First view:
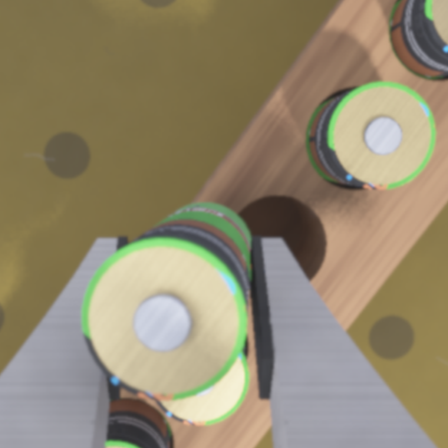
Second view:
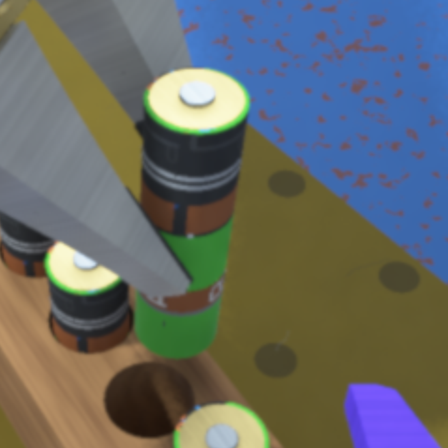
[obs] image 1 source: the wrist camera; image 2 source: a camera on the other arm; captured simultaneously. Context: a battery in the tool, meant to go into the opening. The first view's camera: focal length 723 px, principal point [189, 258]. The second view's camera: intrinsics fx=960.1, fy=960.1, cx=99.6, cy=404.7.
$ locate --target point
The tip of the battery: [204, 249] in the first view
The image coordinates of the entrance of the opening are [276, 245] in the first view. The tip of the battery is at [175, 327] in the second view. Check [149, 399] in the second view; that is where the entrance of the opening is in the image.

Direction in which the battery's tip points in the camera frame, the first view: [0.10, -0.14, 0.99]
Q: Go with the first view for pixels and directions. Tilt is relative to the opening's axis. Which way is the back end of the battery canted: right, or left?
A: It's canted left.
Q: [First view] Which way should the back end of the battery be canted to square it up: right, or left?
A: It should be canted right.
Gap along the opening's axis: 10.3 mm
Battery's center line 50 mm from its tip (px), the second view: [189, 176]
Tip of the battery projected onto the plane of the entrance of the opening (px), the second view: [174, 350]
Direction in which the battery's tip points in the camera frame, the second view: [0.00, 0.59, 0.81]
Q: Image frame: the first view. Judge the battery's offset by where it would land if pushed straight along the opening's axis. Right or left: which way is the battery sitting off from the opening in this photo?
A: left
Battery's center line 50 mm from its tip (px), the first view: [180, 291]
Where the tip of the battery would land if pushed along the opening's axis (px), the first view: [205, 243]
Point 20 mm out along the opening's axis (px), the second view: [149, 354]
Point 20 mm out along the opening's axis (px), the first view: [285, 257]
